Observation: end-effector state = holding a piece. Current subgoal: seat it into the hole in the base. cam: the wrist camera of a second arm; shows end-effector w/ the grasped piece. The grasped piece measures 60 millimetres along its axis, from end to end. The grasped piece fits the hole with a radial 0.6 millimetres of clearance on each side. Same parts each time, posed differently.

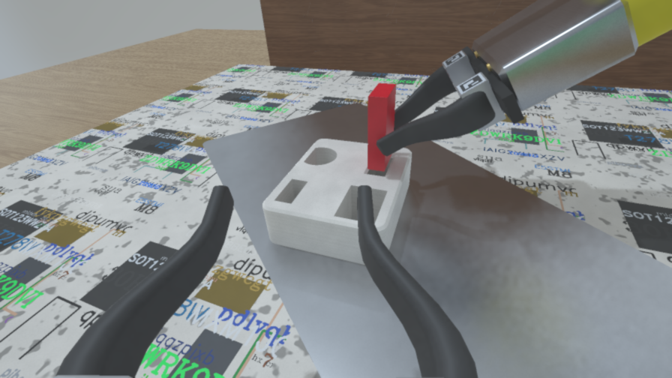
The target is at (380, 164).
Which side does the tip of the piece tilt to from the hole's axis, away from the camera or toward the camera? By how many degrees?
Toward, 0.2°

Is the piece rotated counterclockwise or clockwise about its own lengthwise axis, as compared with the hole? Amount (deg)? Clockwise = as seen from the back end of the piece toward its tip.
0.0°

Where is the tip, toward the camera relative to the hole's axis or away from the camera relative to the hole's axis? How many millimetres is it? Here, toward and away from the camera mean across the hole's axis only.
0.0 mm
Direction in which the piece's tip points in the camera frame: [0.05, 0.82, 0.57]

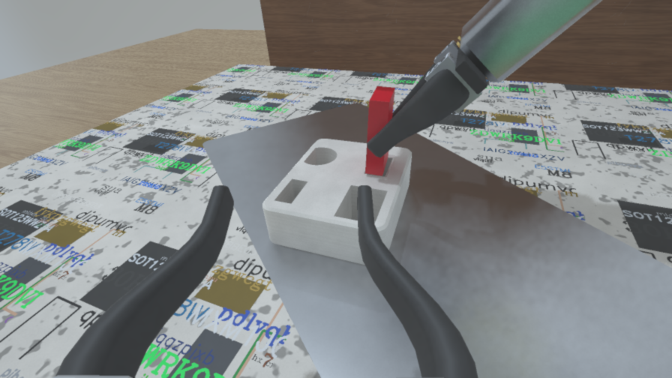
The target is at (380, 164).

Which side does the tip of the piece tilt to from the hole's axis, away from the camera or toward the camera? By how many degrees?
Away, 0.2°

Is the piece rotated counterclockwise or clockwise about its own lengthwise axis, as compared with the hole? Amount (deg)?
Counterclockwise, 4.1°

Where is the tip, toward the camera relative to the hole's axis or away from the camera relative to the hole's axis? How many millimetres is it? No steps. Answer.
Toward, 5.4 mm
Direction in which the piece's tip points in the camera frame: [0.00, 0.81, 0.58]

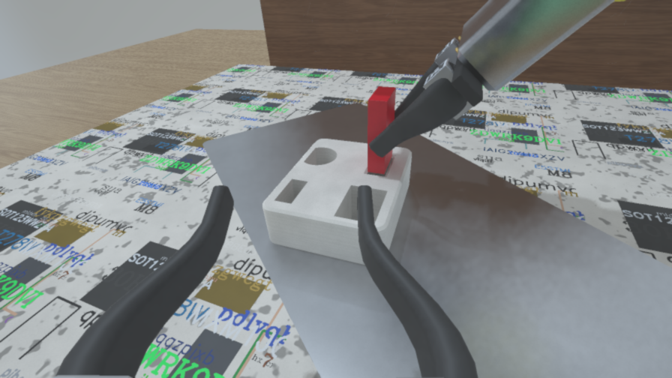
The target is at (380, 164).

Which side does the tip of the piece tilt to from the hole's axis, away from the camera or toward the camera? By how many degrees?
0.0°

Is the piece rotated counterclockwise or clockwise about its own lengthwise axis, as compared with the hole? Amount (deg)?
0.0°

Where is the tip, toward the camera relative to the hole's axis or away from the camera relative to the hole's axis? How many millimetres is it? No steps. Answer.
0.0 mm
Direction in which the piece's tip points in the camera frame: [0.05, 0.82, 0.57]

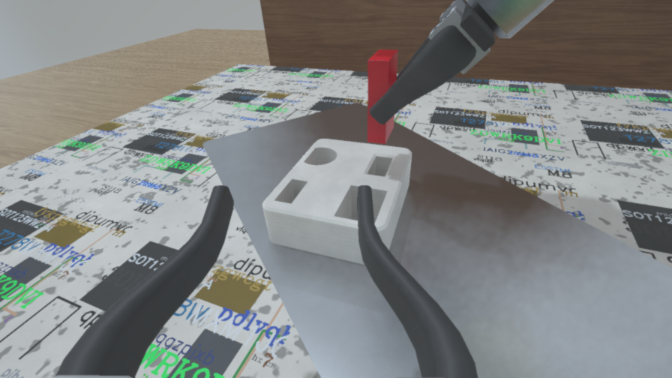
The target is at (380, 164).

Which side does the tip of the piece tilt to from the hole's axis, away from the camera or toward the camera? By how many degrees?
Toward, 0.1°

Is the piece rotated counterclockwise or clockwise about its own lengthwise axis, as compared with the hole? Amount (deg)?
0.0°

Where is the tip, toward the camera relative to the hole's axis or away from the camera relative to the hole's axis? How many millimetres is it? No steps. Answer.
Toward, 0.3 mm
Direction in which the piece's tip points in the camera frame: [0.05, 0.82, 0.57]

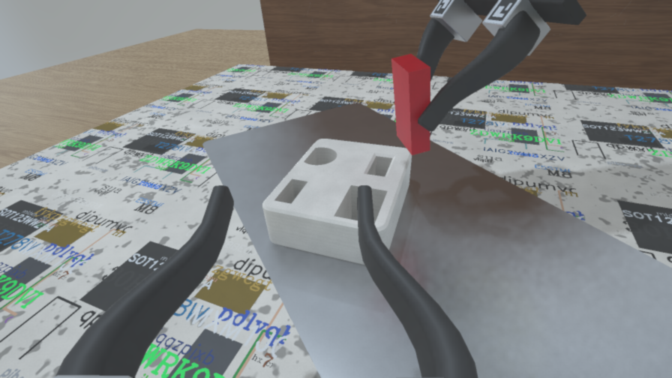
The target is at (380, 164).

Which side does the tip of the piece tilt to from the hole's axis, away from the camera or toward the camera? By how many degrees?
Away, 5.1°

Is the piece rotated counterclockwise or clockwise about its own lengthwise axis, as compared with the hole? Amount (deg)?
Counterclockwise, 30.9°

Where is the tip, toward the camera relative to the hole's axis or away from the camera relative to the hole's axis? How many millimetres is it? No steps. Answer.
Toward, 11.9 mm
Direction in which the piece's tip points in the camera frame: [0.18, 0.77, 0.62]

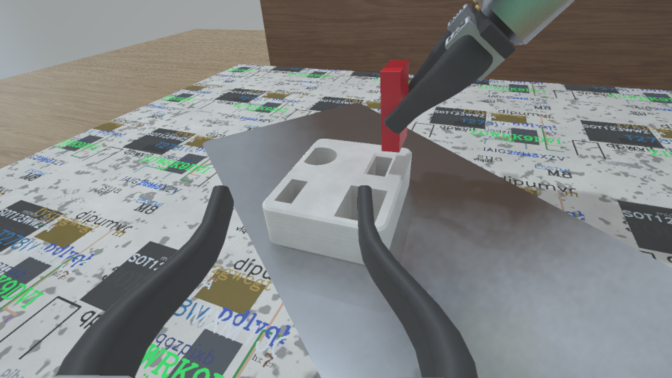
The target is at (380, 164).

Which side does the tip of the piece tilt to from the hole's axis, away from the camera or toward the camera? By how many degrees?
Toward, 0.6°

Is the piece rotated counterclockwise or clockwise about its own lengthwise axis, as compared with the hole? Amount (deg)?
Clockwise, 0.8°
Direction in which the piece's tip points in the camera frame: [0.09, 0.83, 0.56]

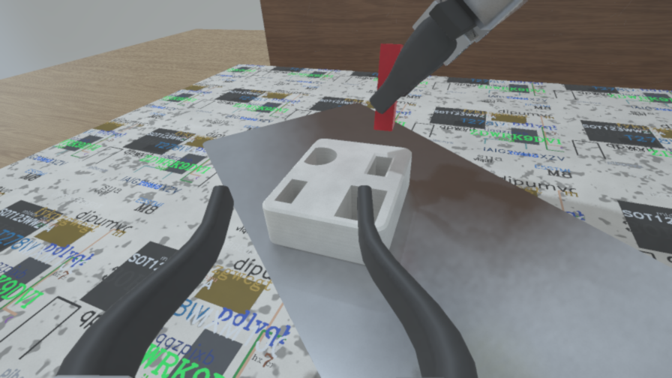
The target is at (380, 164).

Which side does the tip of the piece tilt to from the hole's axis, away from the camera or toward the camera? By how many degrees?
Toward, 11.8°

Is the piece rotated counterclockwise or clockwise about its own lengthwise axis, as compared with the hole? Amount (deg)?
Counterclockwise, 6.6°

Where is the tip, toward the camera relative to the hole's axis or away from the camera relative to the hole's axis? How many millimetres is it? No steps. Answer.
Away, 5.9 mm
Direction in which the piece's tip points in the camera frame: [-0.03, 0.91, 0.40]

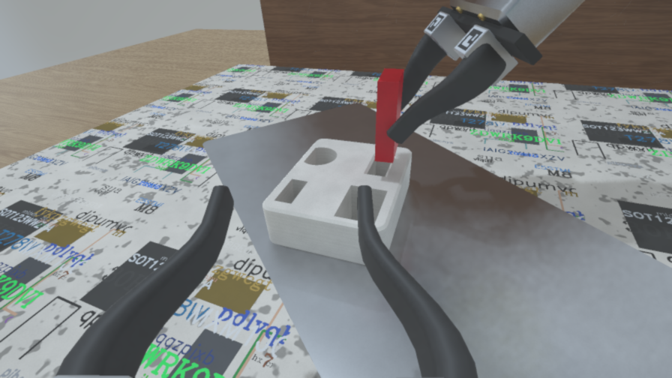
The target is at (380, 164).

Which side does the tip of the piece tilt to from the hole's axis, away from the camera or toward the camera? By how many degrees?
Toward, 0.2°

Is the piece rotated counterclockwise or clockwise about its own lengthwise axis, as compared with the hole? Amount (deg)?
Counterclockwise, 4.2°

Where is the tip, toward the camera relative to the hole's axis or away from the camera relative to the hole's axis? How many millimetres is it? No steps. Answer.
Toward, 9.6 mm
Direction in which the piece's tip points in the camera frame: [0.04, 0.82, 0.57]
